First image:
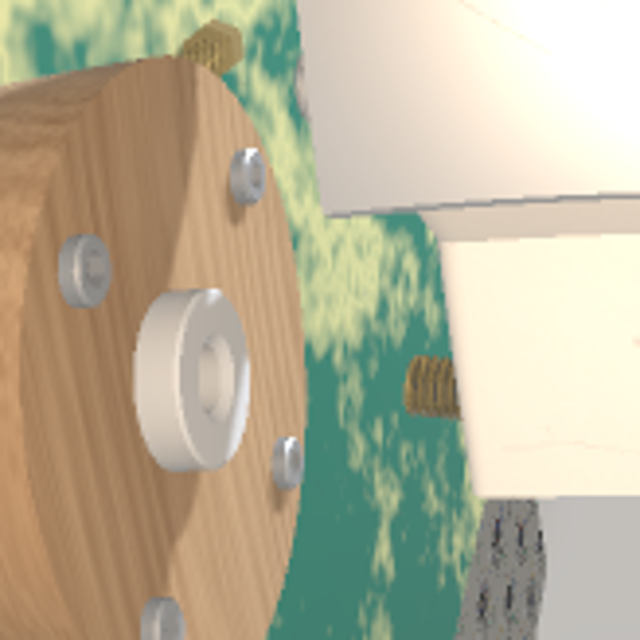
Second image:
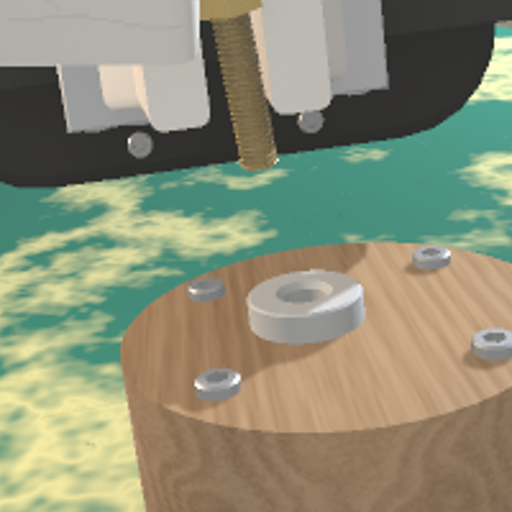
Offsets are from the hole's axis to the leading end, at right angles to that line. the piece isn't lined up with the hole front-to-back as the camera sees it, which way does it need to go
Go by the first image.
back, away from the camera

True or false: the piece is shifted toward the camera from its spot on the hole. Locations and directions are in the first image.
True

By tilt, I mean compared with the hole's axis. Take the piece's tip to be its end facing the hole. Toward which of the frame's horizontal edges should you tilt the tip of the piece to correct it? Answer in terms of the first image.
Toward the bottom edge

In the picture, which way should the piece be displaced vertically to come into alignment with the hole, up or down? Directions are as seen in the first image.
Up
